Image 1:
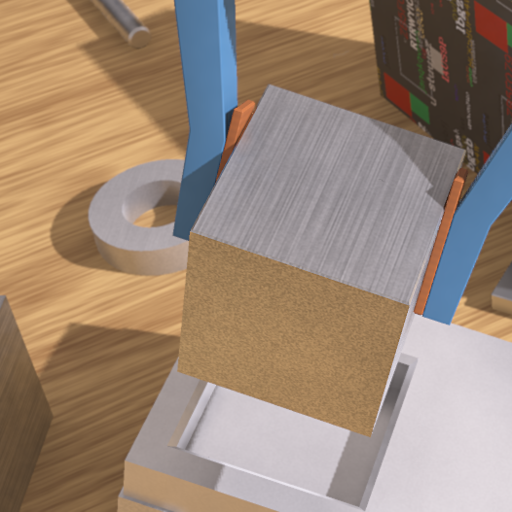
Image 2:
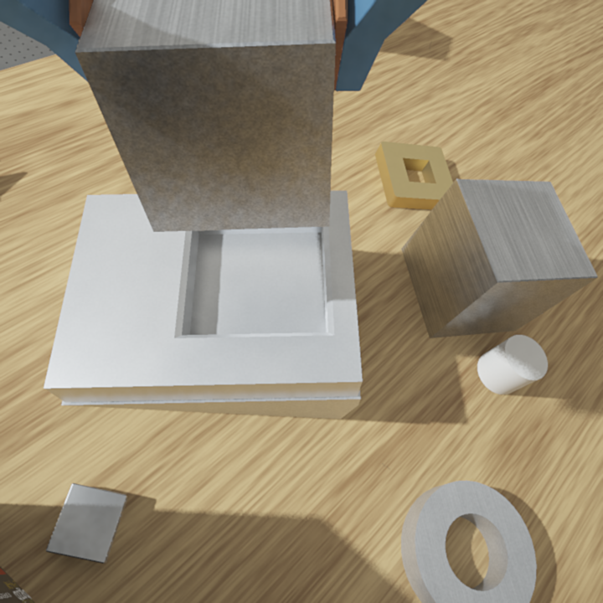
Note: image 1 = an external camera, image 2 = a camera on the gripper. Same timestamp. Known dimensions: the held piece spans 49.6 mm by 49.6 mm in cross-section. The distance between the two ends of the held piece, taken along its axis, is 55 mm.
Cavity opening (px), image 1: (298, 400)
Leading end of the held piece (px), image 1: (306, 328)
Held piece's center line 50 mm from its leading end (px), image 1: (332, 201)
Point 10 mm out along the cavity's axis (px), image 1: (303, 378)
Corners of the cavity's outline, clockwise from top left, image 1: (243, 306), (410, 361), (360, 503), (176, 442)
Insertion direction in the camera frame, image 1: [-0.19, 0.68, 0.71]
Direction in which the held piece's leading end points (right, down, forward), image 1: [-0.19, 0.63, 0.75]
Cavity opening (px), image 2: (256, 268)
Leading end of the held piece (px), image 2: (244, 167)
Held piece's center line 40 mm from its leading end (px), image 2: (224, 42)
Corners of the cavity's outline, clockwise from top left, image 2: (192, 213), (322, 211), (328, 330), (180, 333)
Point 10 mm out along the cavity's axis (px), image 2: (253, 253)
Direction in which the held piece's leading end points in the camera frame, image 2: [0.03, 0.52, 0.86]
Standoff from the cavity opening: 43.1 mm
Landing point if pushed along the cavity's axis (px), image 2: (256, 245)
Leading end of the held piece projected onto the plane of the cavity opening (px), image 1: (287, 427)

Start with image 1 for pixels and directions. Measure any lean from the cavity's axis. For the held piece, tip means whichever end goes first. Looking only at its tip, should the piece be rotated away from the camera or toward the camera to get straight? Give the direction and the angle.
Toward the camera, 4°

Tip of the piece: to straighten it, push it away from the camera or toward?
Toward

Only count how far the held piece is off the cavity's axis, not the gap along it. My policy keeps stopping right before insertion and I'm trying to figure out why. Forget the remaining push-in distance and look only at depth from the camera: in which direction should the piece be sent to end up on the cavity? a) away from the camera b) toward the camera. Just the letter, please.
a

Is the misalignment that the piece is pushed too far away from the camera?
No

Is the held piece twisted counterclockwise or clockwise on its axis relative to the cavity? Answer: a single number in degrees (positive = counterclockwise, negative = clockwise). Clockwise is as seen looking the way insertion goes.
0
